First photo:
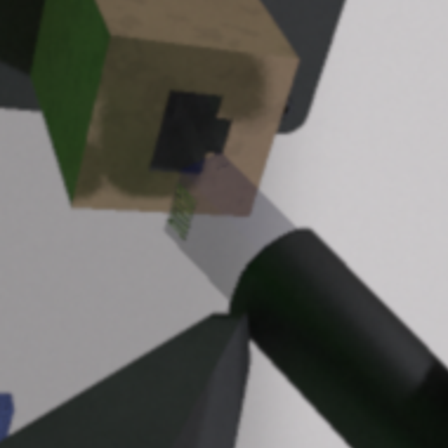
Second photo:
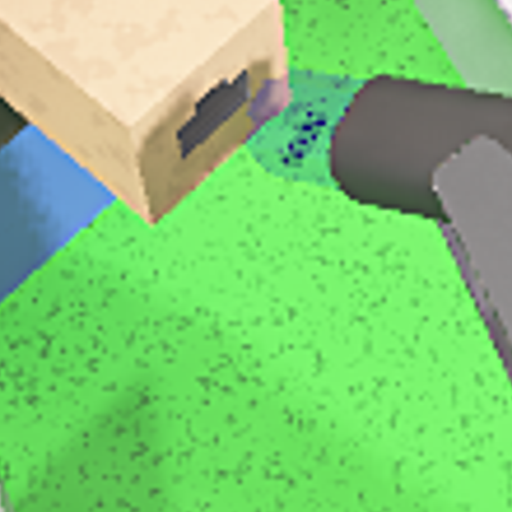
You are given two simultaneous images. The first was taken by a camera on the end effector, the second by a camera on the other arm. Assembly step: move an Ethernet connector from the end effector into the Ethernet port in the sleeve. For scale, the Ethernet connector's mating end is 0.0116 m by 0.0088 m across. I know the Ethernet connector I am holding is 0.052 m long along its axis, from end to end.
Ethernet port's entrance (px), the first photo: [185, 133]
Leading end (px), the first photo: [191, 190]
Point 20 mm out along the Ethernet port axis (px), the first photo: [228, 222]
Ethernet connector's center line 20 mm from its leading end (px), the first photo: [294, 298]
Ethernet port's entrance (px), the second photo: [214, 114]
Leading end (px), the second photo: [278, 120]
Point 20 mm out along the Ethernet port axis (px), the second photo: [331, 211]
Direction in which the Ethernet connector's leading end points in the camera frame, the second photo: [-0.75, -0.22, 0.63]
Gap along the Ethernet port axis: 6.5 mm
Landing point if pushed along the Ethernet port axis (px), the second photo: [240, 89]
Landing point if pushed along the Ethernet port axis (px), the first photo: [179, 163]
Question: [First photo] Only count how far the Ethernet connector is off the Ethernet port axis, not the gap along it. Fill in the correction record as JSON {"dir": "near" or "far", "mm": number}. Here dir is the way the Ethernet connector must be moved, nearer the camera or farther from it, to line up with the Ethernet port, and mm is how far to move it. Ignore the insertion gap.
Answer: {"dir": "near", "mm": 3.9}
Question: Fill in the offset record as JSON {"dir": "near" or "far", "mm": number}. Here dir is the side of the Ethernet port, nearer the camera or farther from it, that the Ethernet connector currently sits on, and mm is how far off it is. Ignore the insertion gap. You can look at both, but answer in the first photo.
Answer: {"dir": "far", "mm": 3.9}
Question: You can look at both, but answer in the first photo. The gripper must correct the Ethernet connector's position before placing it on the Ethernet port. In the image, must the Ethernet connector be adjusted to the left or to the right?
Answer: To the right
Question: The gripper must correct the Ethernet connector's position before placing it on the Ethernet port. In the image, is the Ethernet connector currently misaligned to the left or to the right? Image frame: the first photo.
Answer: To the left
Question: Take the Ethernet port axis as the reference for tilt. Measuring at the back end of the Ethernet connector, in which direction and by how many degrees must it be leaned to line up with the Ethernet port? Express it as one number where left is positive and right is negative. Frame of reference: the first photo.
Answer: +17°
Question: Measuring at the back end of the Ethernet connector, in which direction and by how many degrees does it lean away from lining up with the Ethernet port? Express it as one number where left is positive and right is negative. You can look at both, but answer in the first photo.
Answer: -17°
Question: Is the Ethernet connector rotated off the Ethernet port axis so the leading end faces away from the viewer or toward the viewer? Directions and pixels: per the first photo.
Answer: Toward
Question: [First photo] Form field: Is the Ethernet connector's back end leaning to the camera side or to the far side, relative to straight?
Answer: The back end leans 26° to the far side.
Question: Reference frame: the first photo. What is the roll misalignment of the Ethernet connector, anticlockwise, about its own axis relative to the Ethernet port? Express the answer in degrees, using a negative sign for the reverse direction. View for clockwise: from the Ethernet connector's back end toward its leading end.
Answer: 9
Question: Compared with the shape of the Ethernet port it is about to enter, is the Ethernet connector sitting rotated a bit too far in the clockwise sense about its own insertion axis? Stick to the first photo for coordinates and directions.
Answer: No
